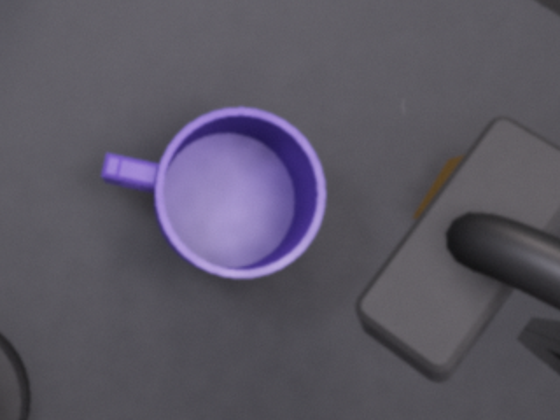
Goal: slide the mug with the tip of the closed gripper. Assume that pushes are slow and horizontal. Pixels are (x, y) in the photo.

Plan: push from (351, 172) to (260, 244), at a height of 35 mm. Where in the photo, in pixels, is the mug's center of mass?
(221, 194)

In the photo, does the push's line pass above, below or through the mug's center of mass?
Below it

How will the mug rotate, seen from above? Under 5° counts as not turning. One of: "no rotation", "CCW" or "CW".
CW
